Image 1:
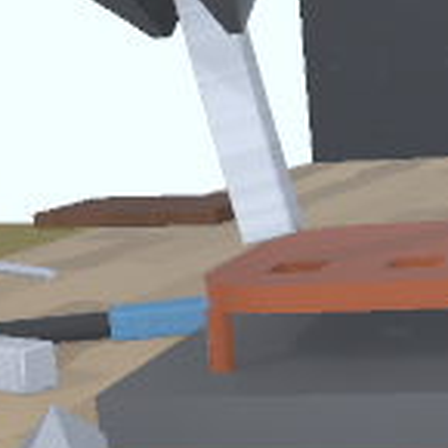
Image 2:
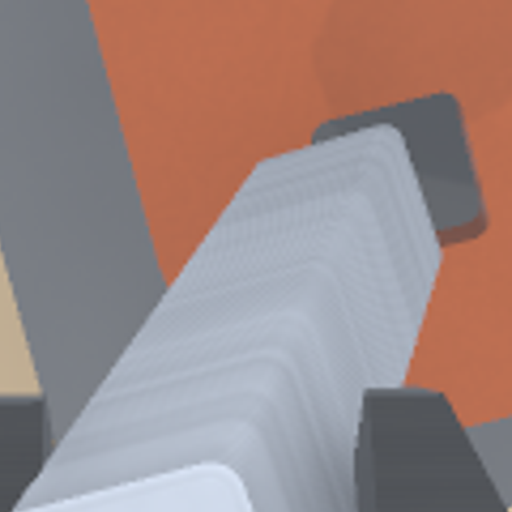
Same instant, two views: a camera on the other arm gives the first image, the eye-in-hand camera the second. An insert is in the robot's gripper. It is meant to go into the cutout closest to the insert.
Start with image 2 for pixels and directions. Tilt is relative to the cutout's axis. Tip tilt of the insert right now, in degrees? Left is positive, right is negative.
-11°

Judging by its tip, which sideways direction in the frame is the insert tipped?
Right

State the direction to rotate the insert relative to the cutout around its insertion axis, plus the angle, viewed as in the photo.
clockwise, 5°

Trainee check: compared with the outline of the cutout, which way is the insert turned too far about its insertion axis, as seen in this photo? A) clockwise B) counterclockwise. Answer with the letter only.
B

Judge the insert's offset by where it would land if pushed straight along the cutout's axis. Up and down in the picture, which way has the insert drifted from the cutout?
Down

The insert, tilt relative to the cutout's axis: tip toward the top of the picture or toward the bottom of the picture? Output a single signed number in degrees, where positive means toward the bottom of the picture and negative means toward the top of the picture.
-3

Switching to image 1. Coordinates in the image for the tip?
(274, 236)

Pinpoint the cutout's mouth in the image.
(298, 267)

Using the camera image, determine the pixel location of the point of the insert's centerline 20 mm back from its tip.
(246, 140)

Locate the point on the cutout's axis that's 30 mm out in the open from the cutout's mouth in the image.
(284, 117)

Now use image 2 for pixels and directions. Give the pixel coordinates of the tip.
(347, 213)

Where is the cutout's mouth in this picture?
(400, 180)

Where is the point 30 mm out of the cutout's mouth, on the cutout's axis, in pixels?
(444, 282)

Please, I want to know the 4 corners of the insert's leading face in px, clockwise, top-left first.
(259, 168), (392, 128), (436, 259), (304, 297)

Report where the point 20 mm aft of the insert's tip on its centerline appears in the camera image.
(304, 301)

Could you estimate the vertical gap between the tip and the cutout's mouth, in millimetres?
6

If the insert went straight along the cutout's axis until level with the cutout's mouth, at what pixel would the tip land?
(342, 195)

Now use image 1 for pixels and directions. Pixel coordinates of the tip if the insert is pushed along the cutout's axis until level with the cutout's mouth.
(277, 267)
